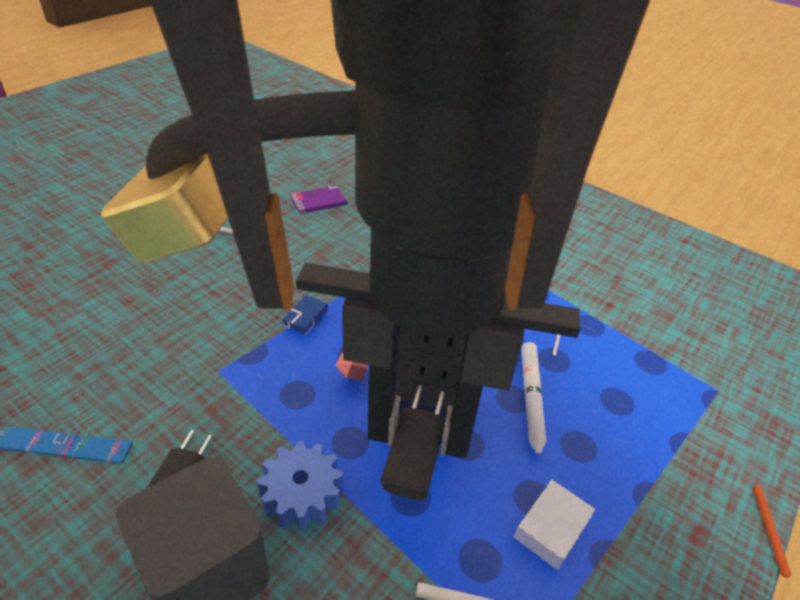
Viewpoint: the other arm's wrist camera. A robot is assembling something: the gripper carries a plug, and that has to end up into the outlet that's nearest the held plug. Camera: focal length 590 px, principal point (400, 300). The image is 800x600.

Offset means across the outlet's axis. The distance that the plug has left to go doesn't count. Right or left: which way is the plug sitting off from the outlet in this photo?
right
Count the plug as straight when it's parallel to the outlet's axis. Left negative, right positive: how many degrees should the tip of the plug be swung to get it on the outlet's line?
-4°
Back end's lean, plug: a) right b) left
b
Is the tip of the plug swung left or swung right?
It's swung right.
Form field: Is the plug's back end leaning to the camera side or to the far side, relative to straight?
The back end leans 9° to the far side.
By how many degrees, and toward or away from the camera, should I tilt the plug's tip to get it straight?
9 degrees, away from the camera.
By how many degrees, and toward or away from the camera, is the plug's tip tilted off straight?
9 degrees, toward the camera.
